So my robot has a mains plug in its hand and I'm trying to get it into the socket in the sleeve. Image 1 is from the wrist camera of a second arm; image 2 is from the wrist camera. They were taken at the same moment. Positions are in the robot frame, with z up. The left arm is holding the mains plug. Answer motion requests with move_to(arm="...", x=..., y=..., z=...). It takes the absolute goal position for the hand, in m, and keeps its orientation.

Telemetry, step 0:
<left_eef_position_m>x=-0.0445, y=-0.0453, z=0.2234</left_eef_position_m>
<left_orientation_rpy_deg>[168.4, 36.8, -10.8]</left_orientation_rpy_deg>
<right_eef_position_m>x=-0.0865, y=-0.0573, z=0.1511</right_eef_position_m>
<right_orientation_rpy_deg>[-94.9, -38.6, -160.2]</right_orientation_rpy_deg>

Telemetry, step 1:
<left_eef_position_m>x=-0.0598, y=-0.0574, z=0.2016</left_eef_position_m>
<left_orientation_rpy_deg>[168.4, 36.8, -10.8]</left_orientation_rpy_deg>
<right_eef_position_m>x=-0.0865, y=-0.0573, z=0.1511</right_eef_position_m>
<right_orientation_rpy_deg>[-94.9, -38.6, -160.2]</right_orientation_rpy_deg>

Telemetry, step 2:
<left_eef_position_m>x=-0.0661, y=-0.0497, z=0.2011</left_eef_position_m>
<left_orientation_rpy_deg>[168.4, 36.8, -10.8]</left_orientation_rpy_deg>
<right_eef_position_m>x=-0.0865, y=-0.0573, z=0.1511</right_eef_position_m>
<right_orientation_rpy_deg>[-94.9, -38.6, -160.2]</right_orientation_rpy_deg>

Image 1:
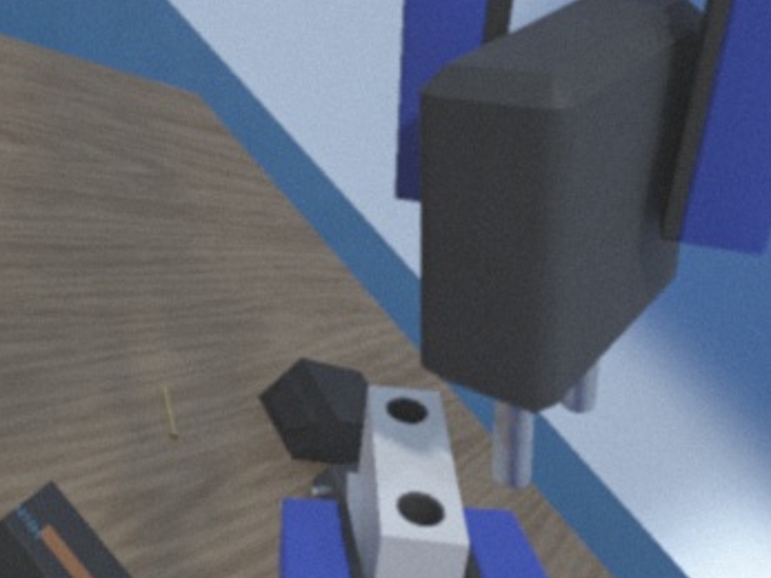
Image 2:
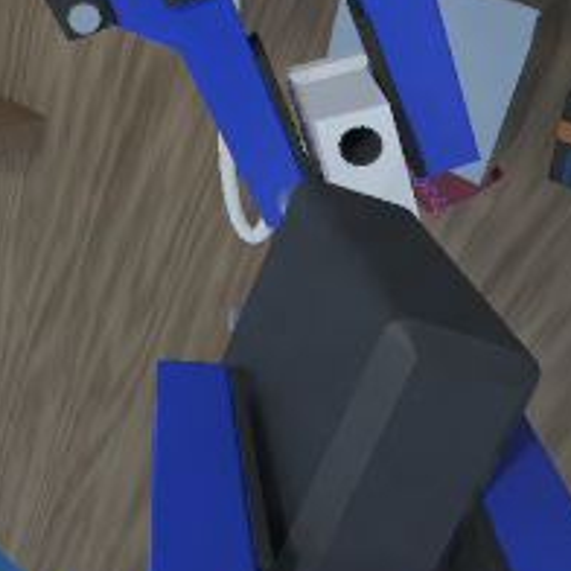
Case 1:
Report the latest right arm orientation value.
[-94.9, -38.6, -160.2]
